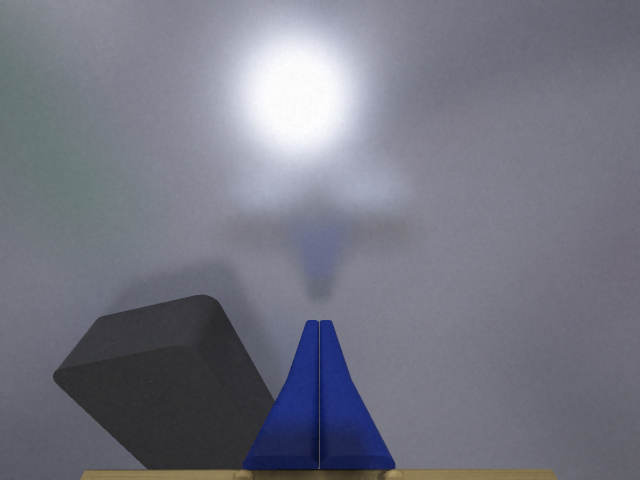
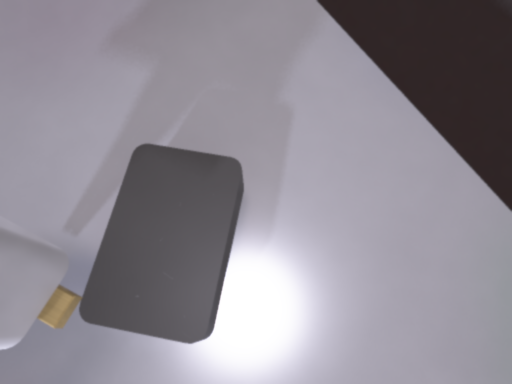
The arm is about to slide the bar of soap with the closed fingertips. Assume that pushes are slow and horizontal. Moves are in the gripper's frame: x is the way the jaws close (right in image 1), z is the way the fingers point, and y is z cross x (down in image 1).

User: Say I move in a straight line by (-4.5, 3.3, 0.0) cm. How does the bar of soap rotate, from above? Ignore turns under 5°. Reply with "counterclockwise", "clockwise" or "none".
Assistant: none

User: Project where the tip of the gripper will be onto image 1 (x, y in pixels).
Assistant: (216, 385)

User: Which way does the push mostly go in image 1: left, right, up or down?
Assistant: left

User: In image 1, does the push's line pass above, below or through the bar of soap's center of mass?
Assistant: Through it
